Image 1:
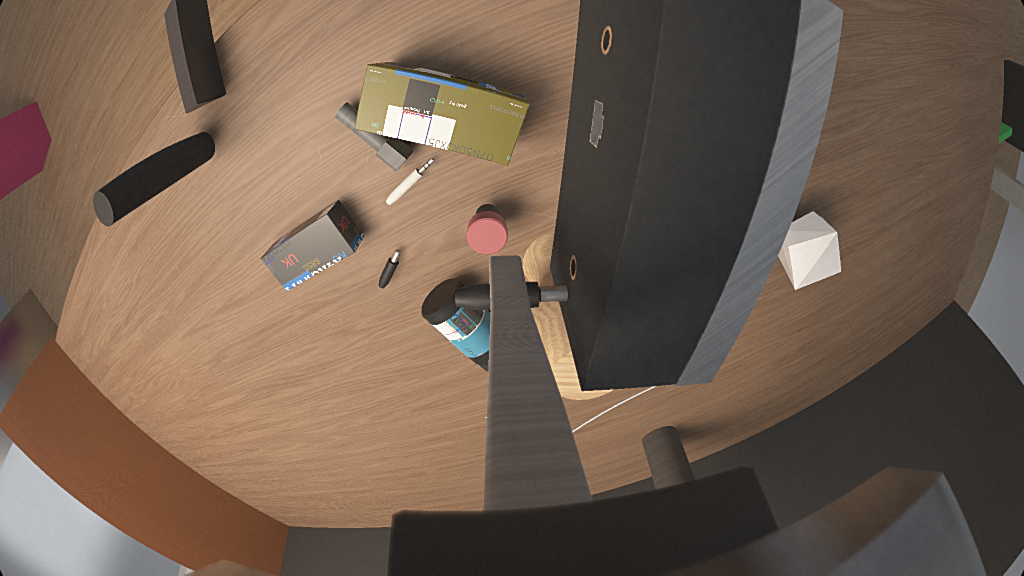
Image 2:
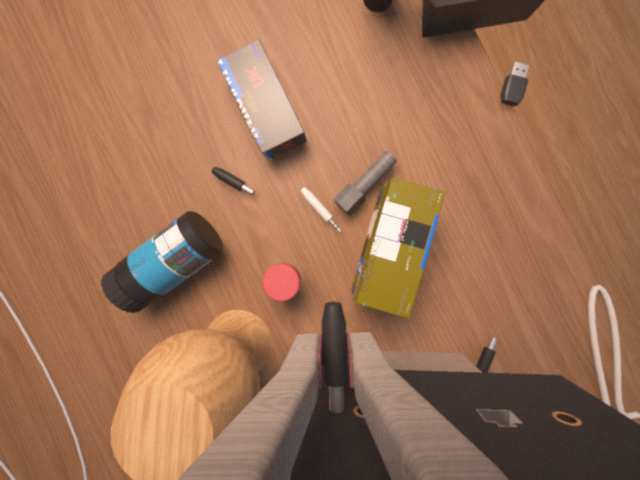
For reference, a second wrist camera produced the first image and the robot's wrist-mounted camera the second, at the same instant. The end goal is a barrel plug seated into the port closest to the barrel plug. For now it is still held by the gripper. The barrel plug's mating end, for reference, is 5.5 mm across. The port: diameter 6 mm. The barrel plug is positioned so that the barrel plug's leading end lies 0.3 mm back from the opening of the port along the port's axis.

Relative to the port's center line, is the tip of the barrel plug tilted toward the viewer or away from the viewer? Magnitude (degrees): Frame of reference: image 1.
Toward, 1°
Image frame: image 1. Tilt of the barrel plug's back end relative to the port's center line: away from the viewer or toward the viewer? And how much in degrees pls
Away, 1°
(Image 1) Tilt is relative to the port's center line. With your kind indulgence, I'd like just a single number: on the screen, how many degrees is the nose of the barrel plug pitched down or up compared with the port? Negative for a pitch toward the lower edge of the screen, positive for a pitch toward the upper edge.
+3°
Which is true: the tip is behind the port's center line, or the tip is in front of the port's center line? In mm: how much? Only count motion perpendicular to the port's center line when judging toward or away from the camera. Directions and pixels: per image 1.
Behind, 5 mm
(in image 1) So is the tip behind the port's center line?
Yes
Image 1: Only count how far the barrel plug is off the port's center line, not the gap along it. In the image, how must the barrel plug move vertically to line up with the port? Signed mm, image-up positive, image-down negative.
+9 mm
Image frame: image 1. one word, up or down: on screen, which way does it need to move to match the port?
up
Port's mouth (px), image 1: (573,267)
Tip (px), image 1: (568,293)
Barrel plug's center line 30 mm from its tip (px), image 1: (483,296)
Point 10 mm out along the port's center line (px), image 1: (544,266)
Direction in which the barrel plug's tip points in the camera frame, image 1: [1.00, -0.04, 0.06]
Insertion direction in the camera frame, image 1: [1.00, 0.01, 0.08]
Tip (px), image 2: (336,410)
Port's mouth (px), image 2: (365,411)
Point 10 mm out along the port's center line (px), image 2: (365,384)
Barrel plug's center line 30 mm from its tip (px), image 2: (334,329)
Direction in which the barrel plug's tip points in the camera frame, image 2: [0.04, 1.00, 0.00]
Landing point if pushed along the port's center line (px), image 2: (336,411)
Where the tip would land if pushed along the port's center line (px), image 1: (569,293)
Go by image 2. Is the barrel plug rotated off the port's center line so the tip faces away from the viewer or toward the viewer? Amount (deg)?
Away, 1°
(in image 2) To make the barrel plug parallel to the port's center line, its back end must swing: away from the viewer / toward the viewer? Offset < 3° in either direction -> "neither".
neither
